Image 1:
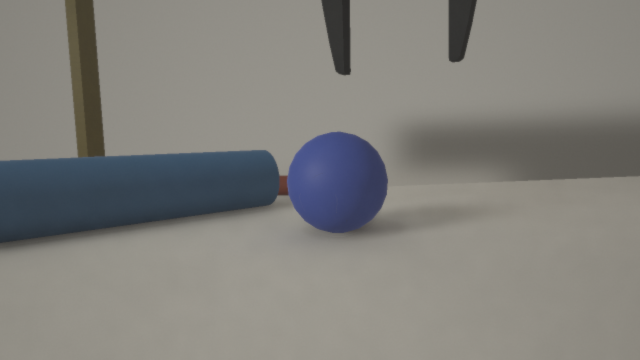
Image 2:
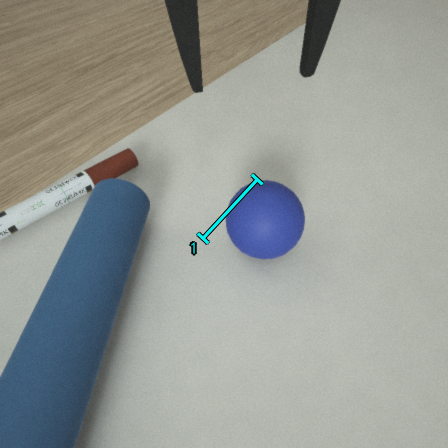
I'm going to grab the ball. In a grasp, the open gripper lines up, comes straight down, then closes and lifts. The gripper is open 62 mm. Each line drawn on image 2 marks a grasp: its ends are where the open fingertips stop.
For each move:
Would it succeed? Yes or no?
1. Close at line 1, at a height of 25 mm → No
